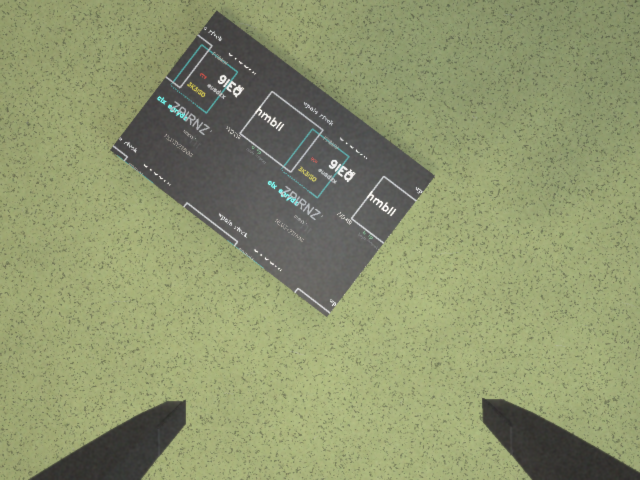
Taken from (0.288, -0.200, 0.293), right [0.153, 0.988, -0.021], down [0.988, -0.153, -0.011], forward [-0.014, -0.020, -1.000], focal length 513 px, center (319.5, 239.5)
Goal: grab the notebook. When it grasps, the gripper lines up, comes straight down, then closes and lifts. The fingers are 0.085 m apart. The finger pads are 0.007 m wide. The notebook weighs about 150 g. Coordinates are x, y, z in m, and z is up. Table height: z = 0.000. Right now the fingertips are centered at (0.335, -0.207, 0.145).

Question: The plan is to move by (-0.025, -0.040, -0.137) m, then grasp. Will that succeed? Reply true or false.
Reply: false

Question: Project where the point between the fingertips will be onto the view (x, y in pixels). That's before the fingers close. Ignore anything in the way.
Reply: (254, 296)

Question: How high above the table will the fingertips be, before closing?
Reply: 0.008 m

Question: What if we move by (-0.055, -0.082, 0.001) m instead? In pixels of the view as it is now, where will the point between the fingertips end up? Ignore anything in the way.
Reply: (23, 264)

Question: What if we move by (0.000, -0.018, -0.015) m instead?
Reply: (277, 404)

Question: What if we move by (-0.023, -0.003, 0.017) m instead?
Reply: (308, 342)

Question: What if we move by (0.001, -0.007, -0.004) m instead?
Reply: (309, 414)

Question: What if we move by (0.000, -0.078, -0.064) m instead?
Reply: (147, 388)

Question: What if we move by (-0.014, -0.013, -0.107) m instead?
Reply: (302, 317)

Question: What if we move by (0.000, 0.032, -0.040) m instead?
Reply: (421, 362)
